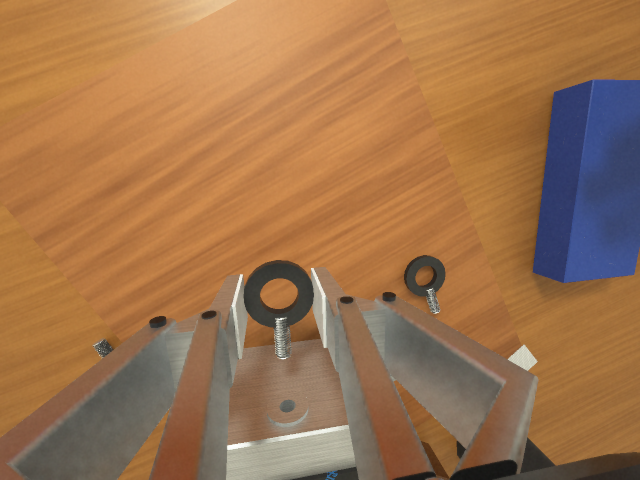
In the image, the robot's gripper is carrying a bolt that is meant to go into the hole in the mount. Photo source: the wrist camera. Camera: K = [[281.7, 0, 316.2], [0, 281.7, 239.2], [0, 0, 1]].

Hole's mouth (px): (287, 405)
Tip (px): (283, 354)
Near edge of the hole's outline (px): (288, 412)
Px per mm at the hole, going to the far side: 1.5
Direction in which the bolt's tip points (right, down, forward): [0.04, 0.97, 0.25]
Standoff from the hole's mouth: 29.5 mm
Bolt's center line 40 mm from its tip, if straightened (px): (278, 276)
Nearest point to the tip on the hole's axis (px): (283, 354)
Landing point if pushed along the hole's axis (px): (287, 405)
